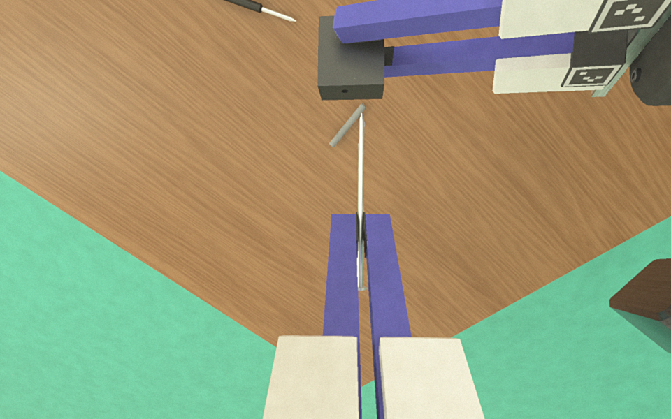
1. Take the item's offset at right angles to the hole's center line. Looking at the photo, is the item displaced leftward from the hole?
No

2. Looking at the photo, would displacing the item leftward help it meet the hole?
Yes

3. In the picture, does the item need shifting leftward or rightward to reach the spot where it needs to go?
It needs shifting leftward.

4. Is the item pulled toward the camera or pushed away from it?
pulled

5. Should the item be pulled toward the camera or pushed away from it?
pushed
